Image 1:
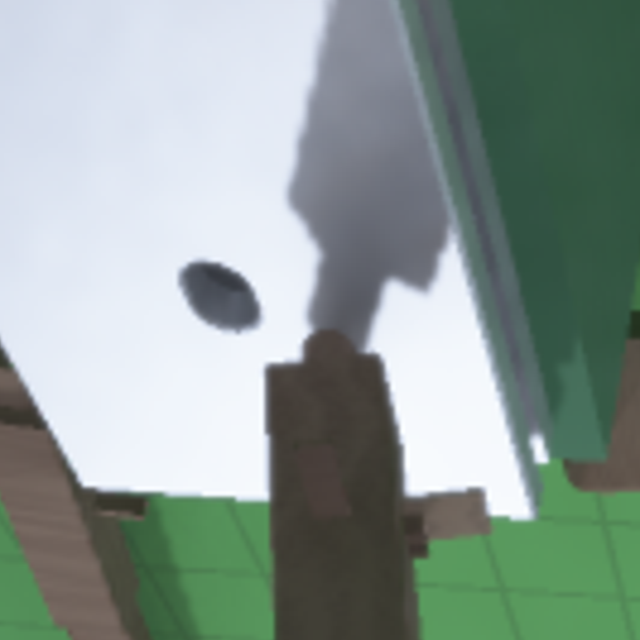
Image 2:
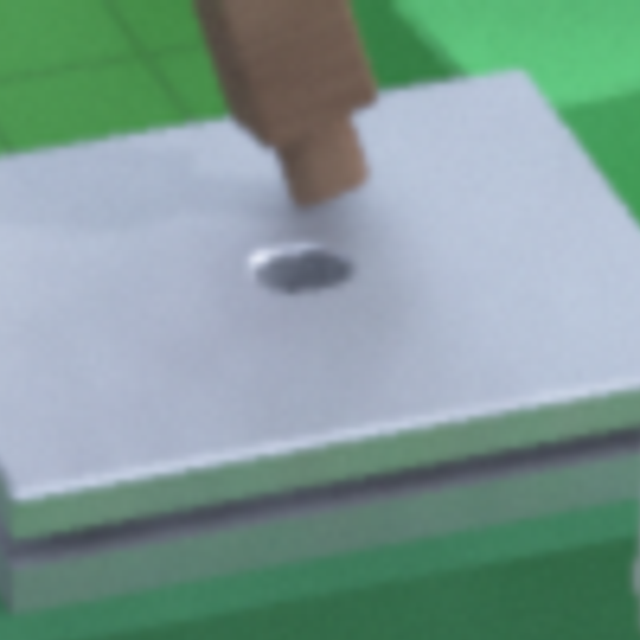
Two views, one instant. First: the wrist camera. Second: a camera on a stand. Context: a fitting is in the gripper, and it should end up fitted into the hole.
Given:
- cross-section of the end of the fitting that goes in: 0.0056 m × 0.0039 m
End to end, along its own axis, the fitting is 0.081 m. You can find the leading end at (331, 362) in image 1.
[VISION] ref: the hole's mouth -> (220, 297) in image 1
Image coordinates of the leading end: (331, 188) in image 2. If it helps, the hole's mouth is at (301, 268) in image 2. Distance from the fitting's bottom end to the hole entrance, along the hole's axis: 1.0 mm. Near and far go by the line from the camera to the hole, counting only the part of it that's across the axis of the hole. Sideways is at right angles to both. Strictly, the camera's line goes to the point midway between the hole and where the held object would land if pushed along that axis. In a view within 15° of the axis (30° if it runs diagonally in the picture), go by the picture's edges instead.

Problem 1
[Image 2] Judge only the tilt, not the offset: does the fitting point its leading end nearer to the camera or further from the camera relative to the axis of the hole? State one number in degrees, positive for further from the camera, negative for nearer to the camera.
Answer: -9
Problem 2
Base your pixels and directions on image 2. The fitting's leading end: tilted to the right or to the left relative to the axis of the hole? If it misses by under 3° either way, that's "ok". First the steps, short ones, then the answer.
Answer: Leading end at (331, 188)
10 mm back along its center line: (285, 50)
If it were straight, that would be at (337, 56)
The difference has a component of 52.9 px to the left
At about 15.47 px/mm, that's 52.9 / 15.47 = 3.4 mm
Its back end leans asin(3.4 / 10) = 20° that way, so its leading end points to the right
Answer: right
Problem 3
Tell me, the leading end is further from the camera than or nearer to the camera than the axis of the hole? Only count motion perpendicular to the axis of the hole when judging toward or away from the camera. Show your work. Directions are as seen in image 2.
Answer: Image 2: leading end at (331, 188), hole at (301, 268)
Image 1: leading end at (331, 362), hole at (220, 297)
Let g be the gap along the axis, d the offset away from image 2's camera, and s the offset to the right in image 2
s ≈ 1.7 mm
In image 2 it looks 5.2 mm out along the axis: 0.84 g + 0.55 d = 5.2
In image 1 it looks 8.1 mm across the axis (right is positive): 1.0 d + 0.04 s = 8.1
Solving: g = 0.9 mm, d = 8.0 mm
Answer: further
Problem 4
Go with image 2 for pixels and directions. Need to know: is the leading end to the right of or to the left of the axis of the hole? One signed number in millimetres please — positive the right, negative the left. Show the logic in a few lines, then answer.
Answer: Leading end at (331, 188), hole at (301, 268)
Gap along the axis ≈ 1.0 mm
Pushed straight in, it lands at (330, 201)
Its miss has a component of 25.7 px to the right
Scale that way ≈ 15.36 px/mm
Offset = 25.7 / 15.36 = 1.7 mm
Answer: 1.7
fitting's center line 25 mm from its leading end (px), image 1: (347, 586)
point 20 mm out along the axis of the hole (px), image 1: (163, 535)
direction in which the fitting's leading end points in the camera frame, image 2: [0.28, 0.80, 0.53]
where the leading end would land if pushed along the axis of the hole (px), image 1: (333, 350)
